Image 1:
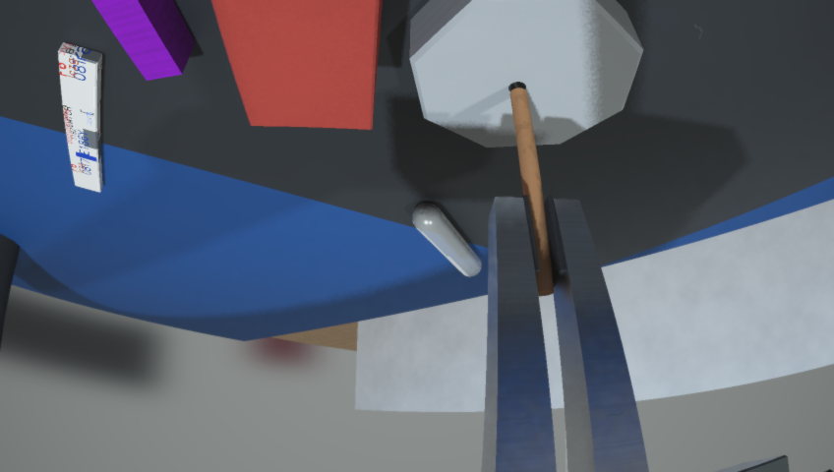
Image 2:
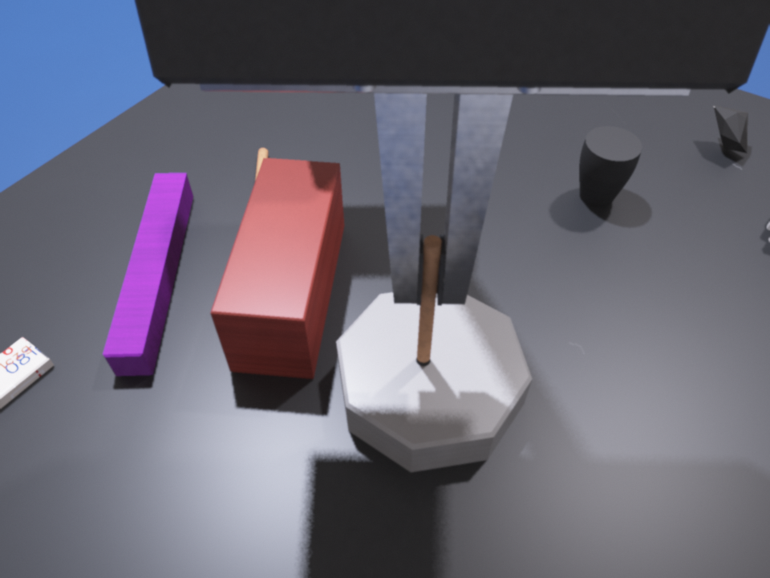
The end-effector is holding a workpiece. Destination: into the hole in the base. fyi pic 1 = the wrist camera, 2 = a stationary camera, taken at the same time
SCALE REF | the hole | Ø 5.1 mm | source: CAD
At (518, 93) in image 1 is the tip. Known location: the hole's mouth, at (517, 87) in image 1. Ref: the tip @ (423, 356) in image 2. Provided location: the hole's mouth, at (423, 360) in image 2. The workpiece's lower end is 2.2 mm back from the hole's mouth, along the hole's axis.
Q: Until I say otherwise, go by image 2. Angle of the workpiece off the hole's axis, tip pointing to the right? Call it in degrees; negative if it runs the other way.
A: -0.1

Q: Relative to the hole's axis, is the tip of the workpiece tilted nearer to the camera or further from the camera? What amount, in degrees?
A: 0.0°
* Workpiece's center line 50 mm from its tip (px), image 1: (540, 266)
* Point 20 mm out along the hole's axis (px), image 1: (526, 146)
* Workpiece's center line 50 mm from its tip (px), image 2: (431, 256)
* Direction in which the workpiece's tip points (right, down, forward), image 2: [0.00, 0.64, 0.77]
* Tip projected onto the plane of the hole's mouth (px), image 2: (423, 360)
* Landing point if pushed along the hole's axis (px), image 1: (517, 87)
